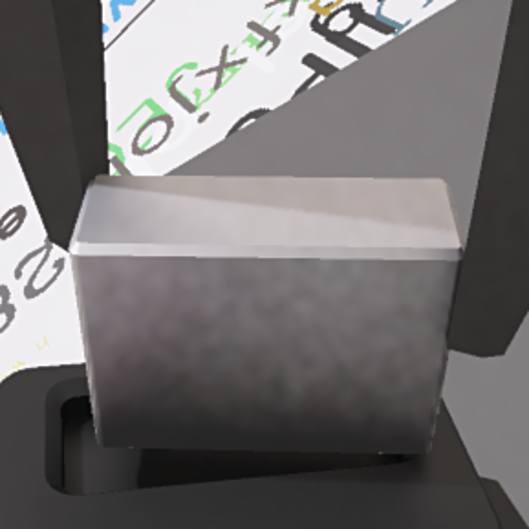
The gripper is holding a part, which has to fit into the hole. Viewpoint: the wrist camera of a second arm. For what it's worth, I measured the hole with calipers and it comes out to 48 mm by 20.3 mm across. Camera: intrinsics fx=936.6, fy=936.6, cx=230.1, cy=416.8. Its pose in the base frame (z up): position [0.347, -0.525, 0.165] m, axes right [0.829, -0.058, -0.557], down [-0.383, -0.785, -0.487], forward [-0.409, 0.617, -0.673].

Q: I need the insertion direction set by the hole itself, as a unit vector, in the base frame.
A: [-0.56, -0.16, -0.81]

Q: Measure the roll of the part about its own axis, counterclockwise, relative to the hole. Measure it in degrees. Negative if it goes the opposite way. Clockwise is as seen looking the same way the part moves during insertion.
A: -10

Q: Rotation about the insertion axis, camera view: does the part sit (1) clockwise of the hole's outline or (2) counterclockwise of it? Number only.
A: 1

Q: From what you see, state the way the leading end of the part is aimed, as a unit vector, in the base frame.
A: [-0.55, -0.16, -0.82]

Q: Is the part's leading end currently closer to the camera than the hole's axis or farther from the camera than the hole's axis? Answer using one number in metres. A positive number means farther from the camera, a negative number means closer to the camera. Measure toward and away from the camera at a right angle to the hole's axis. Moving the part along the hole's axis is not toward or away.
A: +0.0009

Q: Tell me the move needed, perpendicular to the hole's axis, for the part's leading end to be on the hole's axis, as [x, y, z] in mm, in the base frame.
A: [-4.1, -0.4, 2.9]

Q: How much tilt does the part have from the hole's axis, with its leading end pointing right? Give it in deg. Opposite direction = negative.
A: +1

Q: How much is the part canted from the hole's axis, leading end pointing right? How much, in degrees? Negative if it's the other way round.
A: +1

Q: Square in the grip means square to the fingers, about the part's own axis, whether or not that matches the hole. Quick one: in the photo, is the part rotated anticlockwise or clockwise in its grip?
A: It's rotated anticlockwise in its grip.

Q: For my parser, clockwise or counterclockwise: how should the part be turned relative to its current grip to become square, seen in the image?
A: clockwise

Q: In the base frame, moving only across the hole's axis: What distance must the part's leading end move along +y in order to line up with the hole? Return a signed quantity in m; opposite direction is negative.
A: -0.0004

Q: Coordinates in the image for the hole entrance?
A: (228, 418)

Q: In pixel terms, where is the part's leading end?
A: (263, 411)

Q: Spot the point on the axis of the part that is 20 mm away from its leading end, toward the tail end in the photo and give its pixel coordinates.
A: (266, 296)

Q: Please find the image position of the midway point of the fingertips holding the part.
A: (267, 292)

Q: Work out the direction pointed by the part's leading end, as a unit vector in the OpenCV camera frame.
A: [0.01, 0.74, 0.68]

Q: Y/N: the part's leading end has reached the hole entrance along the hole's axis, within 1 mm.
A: Yes

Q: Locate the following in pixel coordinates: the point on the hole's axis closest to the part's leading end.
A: (228, 415)

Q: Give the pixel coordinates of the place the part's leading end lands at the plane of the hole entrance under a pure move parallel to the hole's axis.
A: (263, 415)

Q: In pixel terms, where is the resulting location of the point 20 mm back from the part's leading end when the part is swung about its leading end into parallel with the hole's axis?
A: (268, 296)
